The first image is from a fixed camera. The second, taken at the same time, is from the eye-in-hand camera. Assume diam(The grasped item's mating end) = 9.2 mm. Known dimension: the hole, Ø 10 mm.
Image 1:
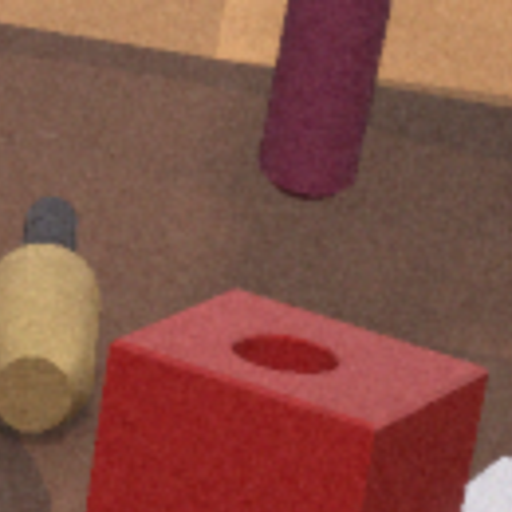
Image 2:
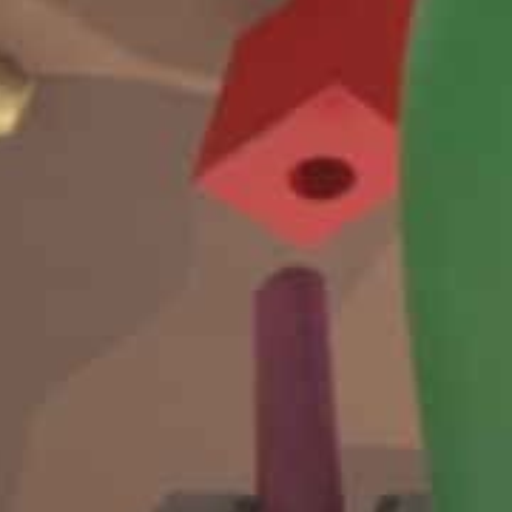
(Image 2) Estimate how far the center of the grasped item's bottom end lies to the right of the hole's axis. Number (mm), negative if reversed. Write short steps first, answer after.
Tip at (288, 279), hole at (321, 180)
Gap along the axis ≈ 15.6 mm
Pushed straight in, it lands at (307, 181)
Its miss has a component of 12.9 px left
Scale that way ≈ 6.87 px/mm
Offset = 12.9 / 6.87 = 1.9 mm
Answer: -1.9

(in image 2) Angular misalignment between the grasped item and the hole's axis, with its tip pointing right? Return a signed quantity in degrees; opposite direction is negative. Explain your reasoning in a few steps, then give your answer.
Tip at (288, 279)
20 mm back along its center line: (297, 436)
If it were straight, that would be at (257, 440)
The difference has a component of 38.9 px right
At about 8.87 px/mm, that's 38.9 / 8.87 = 4.4 mm
Its tail end leans asin(4.4 / 20) = 13° that way, so its tip points left
Answer: -13
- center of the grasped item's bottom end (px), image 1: (303, 184)
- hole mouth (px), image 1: (285, 353)
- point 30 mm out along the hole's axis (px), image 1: (337, 35)
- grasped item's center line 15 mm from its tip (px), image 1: (332, 36)
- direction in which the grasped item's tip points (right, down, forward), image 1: [-0.14, 0.75, 0.64]
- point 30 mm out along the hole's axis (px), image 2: (284, 388)
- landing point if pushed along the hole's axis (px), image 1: (277, 346)
